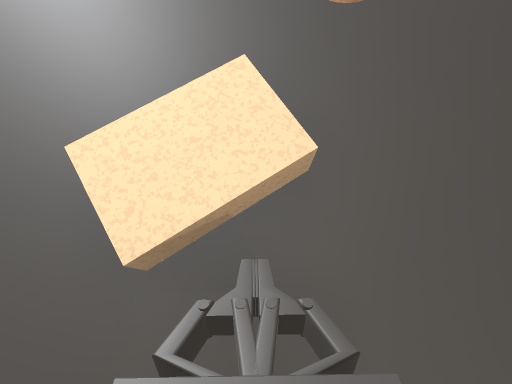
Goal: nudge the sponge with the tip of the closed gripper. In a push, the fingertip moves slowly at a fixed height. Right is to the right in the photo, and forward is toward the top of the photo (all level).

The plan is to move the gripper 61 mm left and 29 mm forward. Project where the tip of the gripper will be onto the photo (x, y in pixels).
[141, 212]

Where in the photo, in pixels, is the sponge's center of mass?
[196, 159]

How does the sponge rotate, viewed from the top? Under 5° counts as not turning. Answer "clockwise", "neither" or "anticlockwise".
clockwise
